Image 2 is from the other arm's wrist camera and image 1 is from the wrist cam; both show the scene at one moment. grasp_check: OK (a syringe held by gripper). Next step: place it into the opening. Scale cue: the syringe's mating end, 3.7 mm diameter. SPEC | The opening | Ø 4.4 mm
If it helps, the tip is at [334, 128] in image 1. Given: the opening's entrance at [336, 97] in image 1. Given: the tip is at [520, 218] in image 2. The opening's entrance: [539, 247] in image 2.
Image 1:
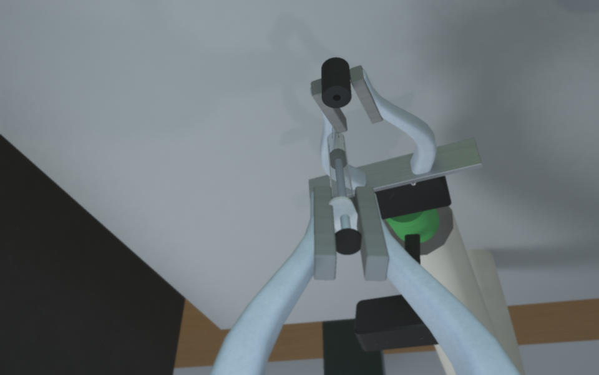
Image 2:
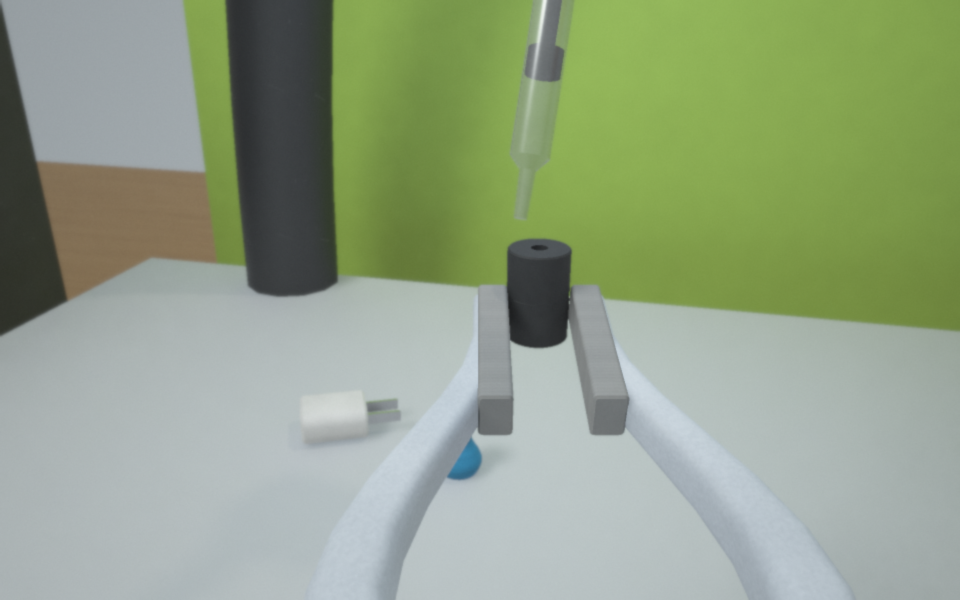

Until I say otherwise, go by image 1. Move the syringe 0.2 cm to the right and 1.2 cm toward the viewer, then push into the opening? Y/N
No. Swing the syringe's back end 22° away from the viewer, pivoting on its tip. Then make that move, and guide it straight in.
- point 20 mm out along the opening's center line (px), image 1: [337, 124]
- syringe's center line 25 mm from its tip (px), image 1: [336, 149]
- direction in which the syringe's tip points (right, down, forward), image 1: [0.02, -0.53, 0.85]
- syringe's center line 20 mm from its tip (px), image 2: [533, 131]
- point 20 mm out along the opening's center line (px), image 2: [542, 167]
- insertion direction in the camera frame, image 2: [0.00, 0.92, 0.39]
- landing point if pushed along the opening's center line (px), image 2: [519, 262]
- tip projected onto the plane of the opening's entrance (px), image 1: [334, 114]

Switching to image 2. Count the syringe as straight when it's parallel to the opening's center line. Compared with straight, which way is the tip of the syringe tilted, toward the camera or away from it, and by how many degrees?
Toward the camera, 21°

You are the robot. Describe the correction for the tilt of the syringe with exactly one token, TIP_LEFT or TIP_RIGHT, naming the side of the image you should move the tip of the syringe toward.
TIP_RIGHT
